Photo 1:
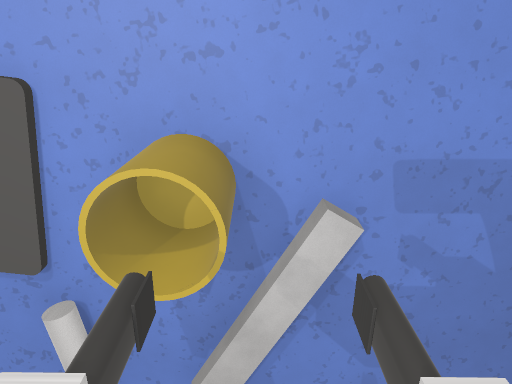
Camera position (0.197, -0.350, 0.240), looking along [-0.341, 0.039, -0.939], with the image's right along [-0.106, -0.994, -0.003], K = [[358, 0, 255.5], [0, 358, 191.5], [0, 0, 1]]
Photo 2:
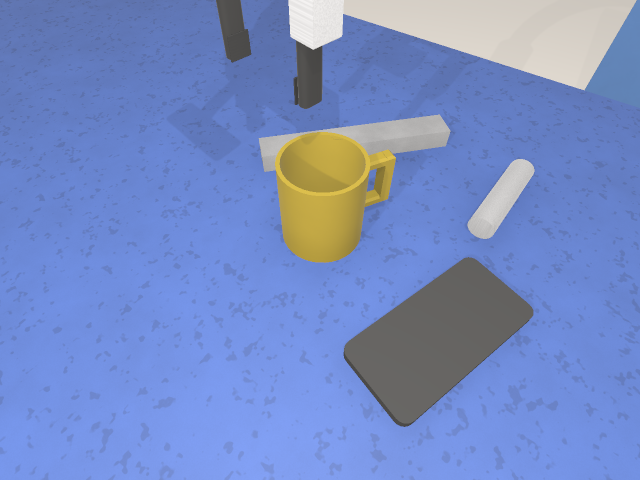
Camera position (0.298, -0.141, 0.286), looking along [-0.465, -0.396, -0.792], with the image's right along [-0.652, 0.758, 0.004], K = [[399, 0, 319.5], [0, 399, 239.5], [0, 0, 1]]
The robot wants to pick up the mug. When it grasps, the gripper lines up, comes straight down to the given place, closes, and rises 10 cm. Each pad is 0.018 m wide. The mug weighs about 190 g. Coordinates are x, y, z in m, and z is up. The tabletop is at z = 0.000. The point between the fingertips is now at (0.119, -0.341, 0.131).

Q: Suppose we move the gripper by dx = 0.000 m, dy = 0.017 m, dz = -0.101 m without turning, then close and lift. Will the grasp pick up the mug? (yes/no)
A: yes
